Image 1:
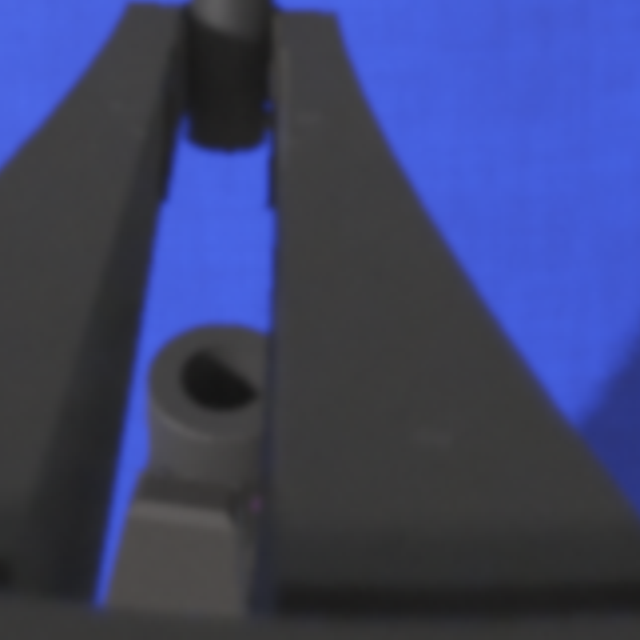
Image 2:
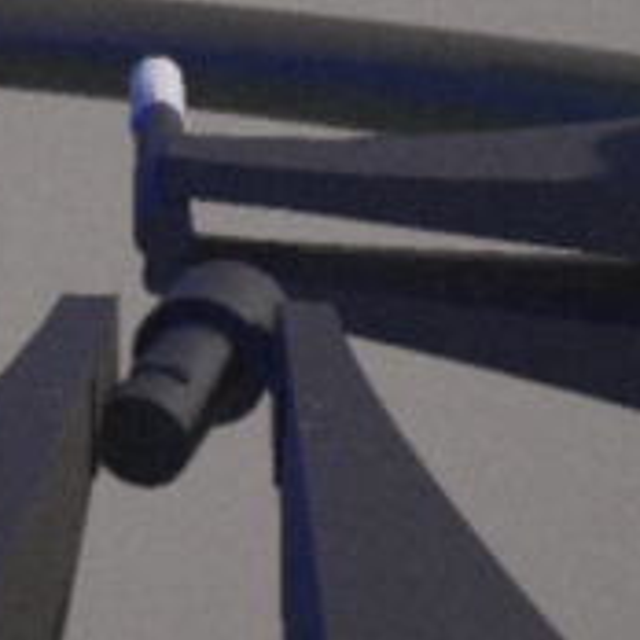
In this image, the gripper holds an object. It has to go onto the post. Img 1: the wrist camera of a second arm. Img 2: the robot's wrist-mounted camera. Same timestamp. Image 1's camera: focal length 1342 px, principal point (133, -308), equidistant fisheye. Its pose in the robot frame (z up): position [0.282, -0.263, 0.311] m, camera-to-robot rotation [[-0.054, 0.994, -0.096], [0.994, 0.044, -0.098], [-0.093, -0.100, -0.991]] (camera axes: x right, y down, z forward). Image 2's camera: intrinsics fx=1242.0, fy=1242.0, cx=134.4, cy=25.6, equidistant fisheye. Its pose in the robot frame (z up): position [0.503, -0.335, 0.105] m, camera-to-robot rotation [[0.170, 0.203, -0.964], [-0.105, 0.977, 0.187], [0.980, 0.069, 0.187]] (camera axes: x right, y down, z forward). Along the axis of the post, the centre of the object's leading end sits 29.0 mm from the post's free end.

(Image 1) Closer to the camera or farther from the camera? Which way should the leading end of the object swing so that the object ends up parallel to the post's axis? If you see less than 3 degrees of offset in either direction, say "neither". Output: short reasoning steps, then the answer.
Leading end at (222, 377)
20 mm back along its center line: (218, 463)
If it were straight, that would be at (212, 500)
The difference has a component of 30.5 px farther from the camera
At about 4.47 px/mm, that's 30.5 / 4.47 = 6.8 mm
Its back end leans asin(6.8 / 20) = 20° that way, so its leading end points closer to the camera
=> Farther
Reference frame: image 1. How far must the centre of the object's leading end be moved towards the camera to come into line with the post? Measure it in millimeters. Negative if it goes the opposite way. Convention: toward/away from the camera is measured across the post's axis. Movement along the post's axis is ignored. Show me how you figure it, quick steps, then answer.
Image 1: leading end at (222, 377), post at (225, 138)
Image 2: leading end at (229, 323), post at (163, 234)
Let g be the gap along the axis, d the offset away from image 1's camera, and s the offset to the right in image 1
s ≈ 1.7 mm
In image 1 it looks 30.2 mm out along the axis: 0.92 g - 0.4 d = 30.2
In image 2 it looks 8.6 mm across the axis (right is positive): -0.99 d - 0.17 s = 8.6
Solving: g = 28.9 mm, d = -9.0 mm
=> -9.0
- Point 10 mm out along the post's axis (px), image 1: (220, 211)
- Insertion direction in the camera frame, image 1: [0.04, -1.00, -0.08]
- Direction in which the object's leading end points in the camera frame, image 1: [-0.02, -0.91, -0.41]
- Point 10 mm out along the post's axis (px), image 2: (164, 256)
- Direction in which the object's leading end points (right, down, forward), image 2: [0.35, -0.16, 0.93]
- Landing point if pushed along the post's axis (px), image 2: (217, 249)
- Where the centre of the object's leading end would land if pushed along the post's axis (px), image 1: (237, 169)
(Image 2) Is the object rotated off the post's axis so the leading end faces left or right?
Right
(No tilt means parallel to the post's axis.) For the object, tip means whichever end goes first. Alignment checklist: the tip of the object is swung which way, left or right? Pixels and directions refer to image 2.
right
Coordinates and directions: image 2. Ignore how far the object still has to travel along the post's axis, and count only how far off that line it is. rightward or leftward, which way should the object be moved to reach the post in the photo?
leftward
